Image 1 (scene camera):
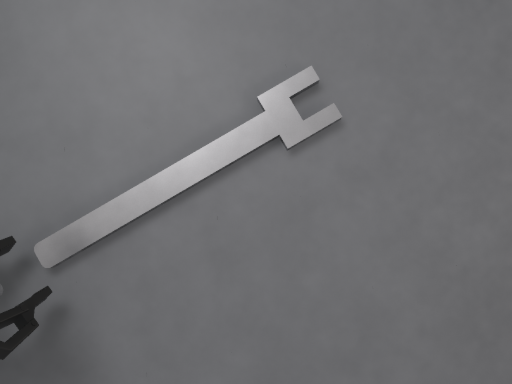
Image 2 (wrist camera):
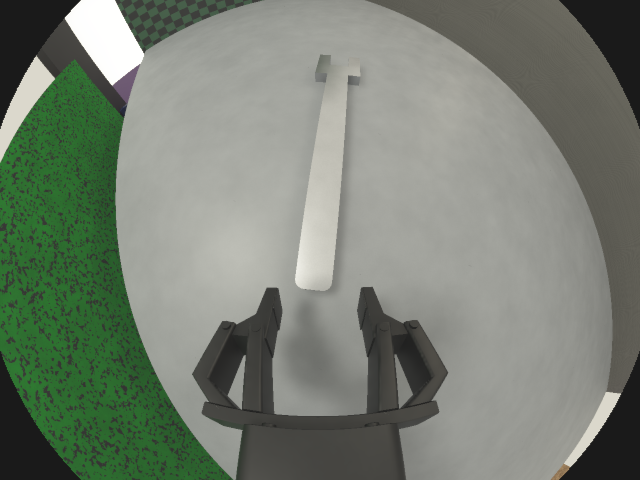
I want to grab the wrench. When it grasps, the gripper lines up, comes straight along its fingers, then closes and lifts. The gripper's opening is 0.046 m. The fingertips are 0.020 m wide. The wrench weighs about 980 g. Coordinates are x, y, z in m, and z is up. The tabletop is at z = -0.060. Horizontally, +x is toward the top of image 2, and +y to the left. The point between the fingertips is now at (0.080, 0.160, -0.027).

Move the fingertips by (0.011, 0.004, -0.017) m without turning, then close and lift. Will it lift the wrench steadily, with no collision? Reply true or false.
false

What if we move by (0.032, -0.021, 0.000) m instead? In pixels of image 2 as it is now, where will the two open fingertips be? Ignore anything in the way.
(315, 247) and (389, 246)
